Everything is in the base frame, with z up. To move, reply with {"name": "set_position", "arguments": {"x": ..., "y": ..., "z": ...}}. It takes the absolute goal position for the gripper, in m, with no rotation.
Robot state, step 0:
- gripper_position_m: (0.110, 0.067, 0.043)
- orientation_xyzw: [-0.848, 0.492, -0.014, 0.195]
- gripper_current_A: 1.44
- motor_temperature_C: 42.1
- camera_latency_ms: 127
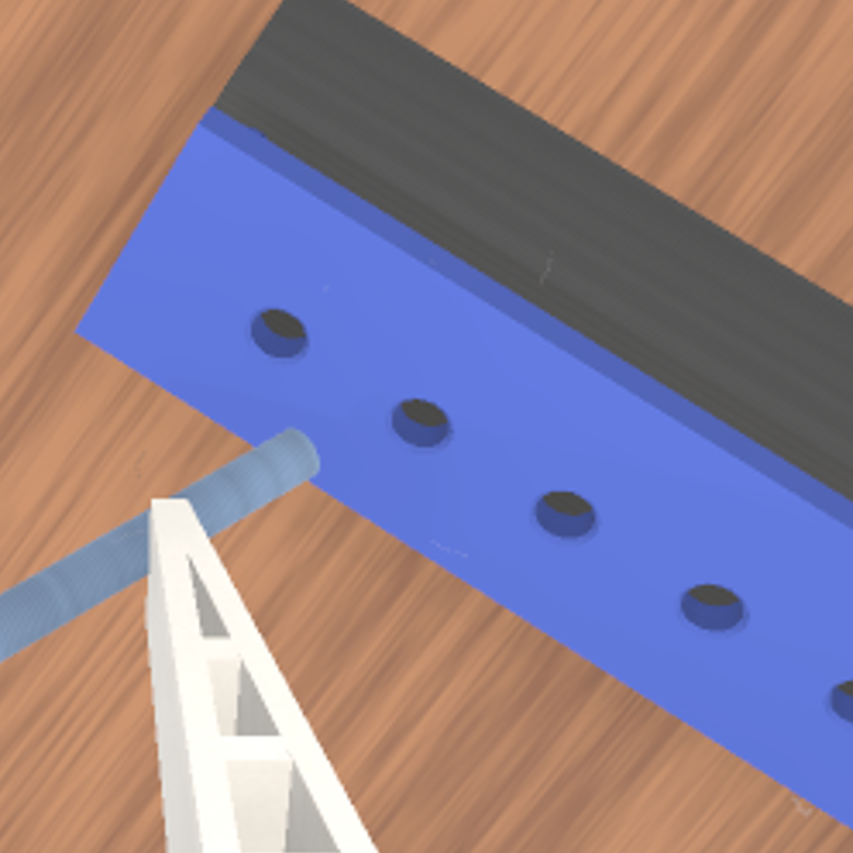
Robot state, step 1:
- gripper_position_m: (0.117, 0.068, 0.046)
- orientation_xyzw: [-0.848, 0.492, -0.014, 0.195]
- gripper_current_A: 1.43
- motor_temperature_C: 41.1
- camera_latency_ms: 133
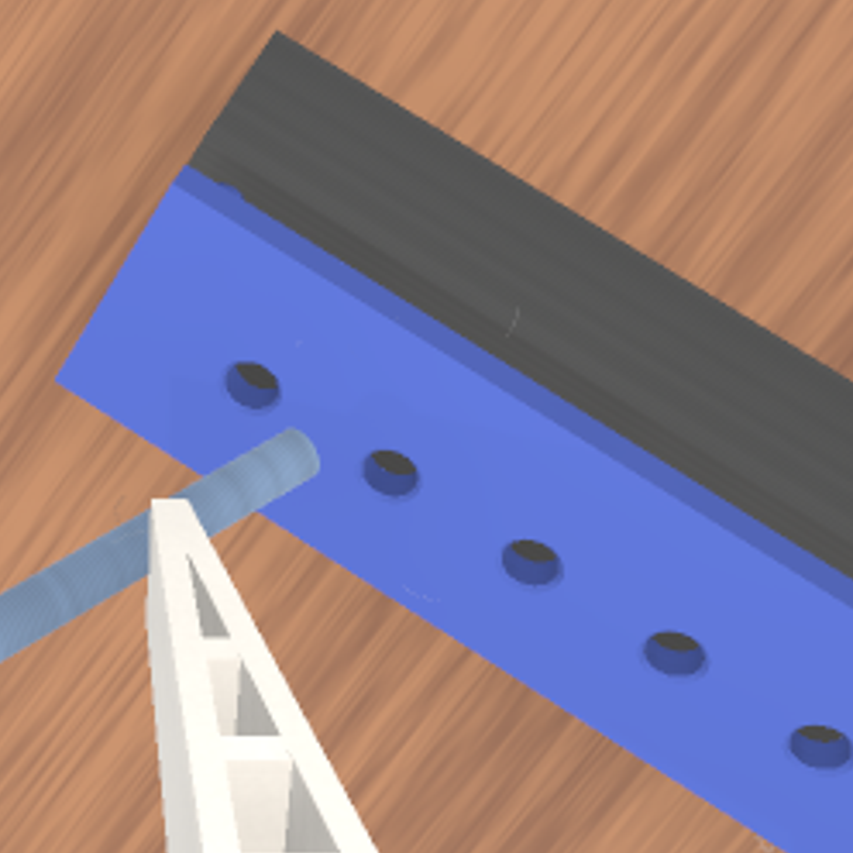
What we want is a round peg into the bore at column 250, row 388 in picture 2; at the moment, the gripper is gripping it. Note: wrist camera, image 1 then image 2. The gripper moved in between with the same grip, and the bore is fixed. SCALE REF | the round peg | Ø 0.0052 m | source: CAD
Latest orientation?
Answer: [-0.848, 0.492, -0.014, 0.195]
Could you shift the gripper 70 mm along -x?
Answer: {"name": "set_position", "arguments": {"x": 0.047, "y": 0.068, "z": 0.046}}
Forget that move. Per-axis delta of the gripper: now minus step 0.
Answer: (0.007, 0.001, 0.003)
